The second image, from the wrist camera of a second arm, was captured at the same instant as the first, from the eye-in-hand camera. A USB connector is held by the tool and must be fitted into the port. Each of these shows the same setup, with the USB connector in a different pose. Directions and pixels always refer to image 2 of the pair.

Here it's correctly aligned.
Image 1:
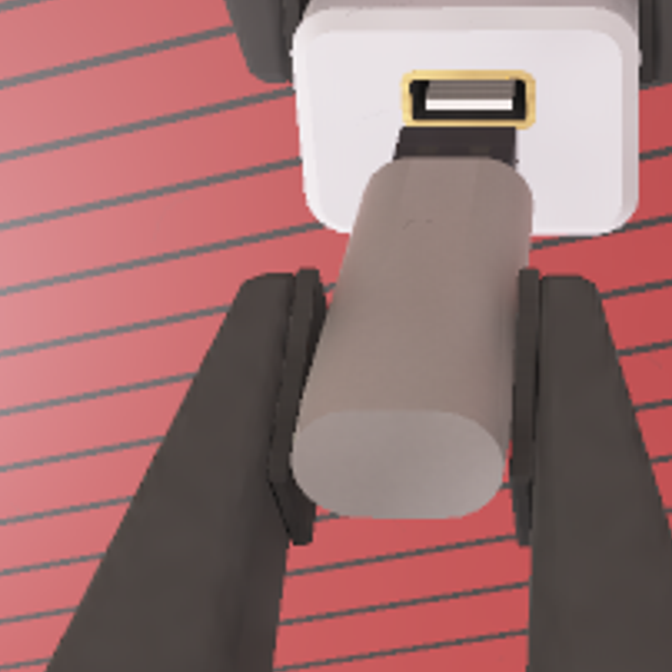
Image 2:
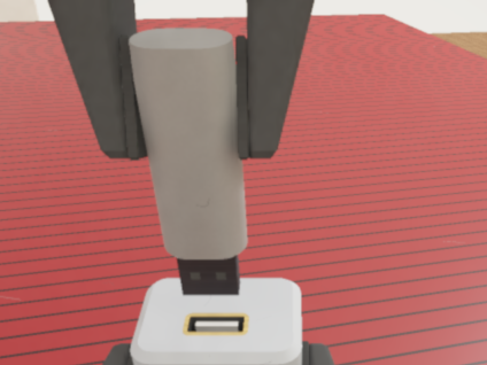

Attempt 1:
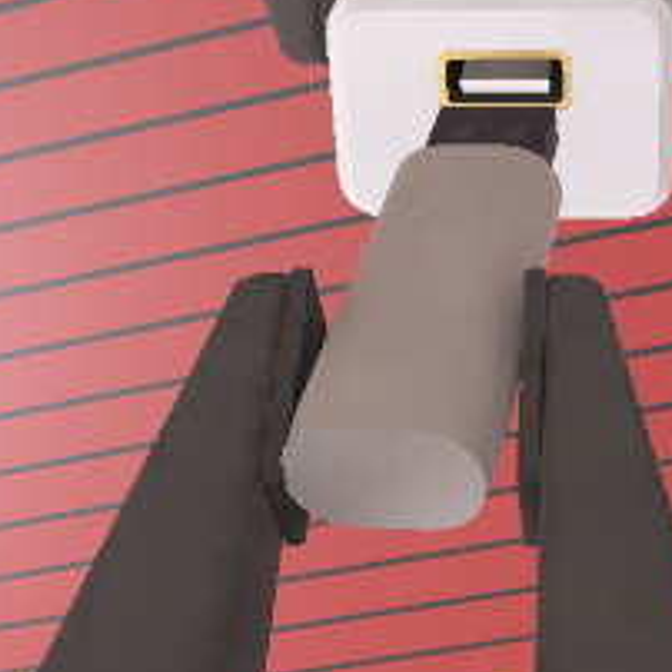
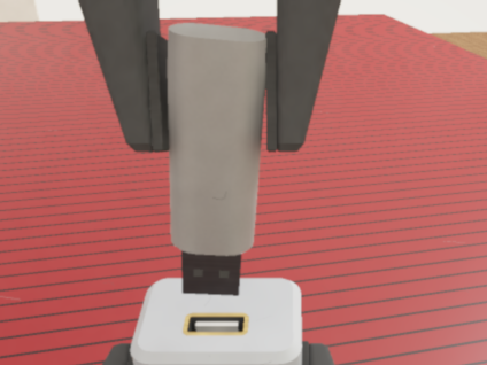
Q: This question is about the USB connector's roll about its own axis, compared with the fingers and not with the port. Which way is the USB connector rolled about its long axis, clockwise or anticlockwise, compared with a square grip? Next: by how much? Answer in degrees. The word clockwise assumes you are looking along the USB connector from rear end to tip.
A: anticlockwise, 3.5°

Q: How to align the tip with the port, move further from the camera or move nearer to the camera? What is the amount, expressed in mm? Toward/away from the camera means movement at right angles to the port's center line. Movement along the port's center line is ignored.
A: nearer, 0.1 mm

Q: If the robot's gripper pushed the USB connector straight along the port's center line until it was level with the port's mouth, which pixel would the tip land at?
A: (215, 324)

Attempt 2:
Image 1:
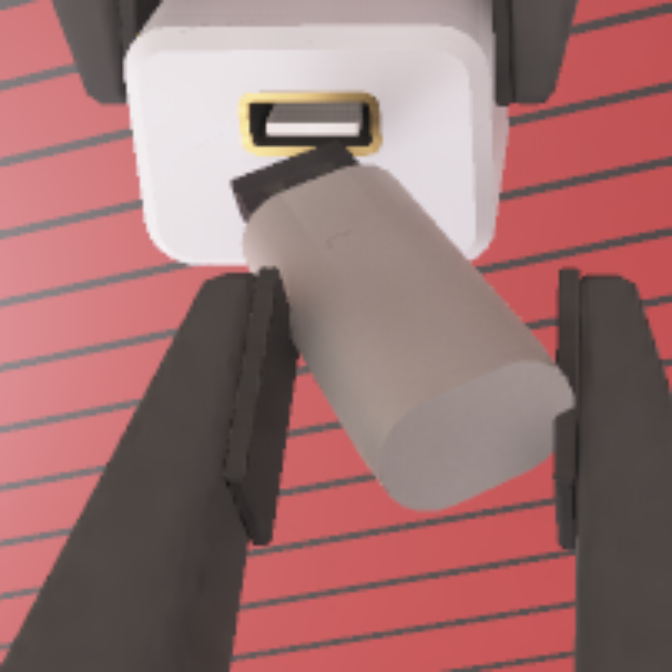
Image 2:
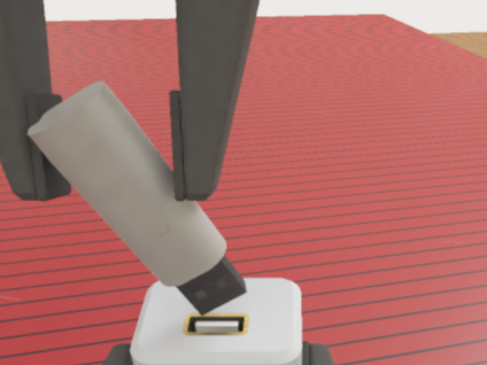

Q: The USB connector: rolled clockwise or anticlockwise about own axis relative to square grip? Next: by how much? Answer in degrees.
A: anticlockwise, 11.5°

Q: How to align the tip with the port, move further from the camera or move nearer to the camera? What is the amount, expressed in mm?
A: nearer, 3.7 mm

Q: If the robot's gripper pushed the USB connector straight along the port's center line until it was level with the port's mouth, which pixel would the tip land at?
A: (225, 311)

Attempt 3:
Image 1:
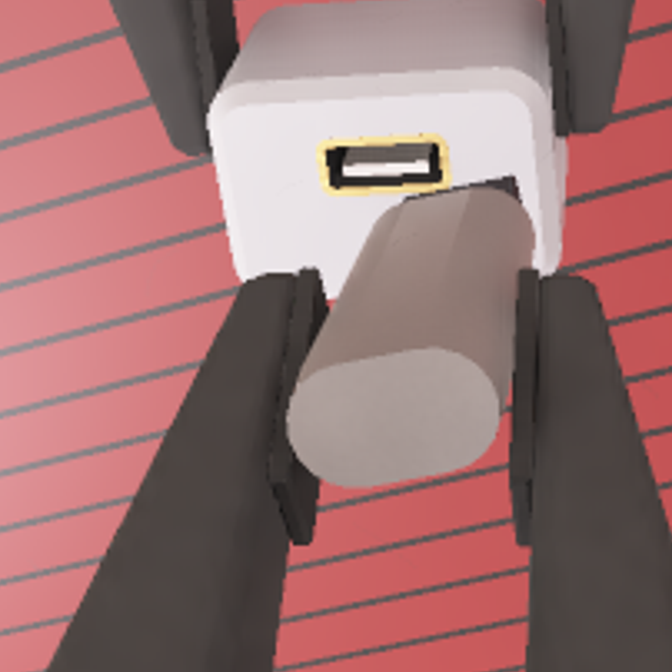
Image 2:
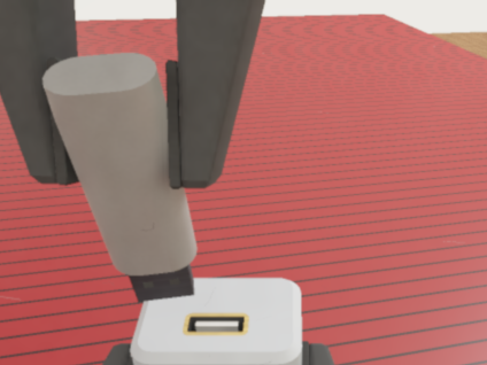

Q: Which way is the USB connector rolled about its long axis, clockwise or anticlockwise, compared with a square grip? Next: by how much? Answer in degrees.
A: anticlockwise, 11.9°

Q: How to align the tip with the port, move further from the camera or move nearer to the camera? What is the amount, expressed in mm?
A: nearer, 2.4 mm

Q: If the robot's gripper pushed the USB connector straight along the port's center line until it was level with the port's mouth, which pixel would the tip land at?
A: (172, 324)

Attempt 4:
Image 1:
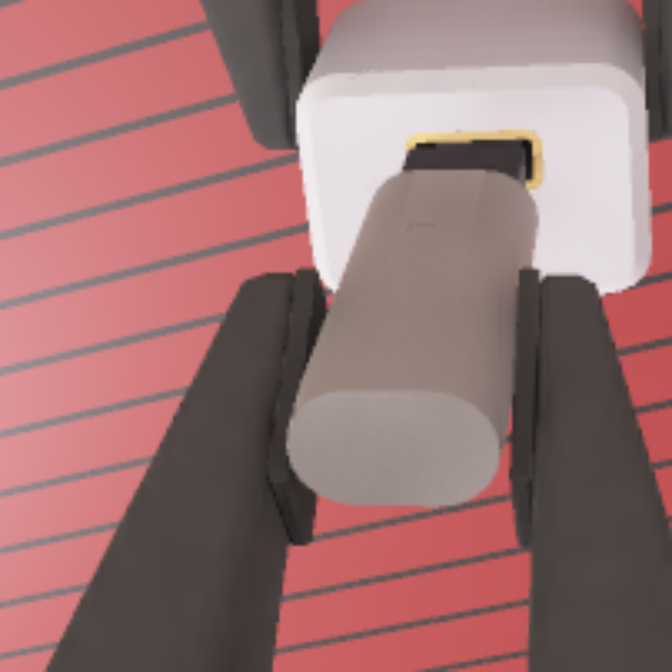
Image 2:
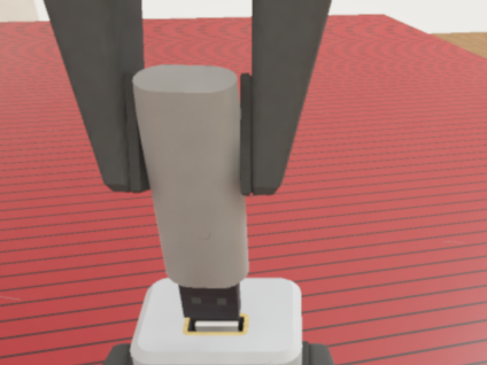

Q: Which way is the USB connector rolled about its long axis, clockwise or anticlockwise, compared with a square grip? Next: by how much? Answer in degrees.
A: 0.0°

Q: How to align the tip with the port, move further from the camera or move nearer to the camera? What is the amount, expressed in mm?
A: further, 2.5 mm

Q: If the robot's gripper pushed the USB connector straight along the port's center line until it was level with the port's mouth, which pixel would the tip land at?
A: (215, 332)
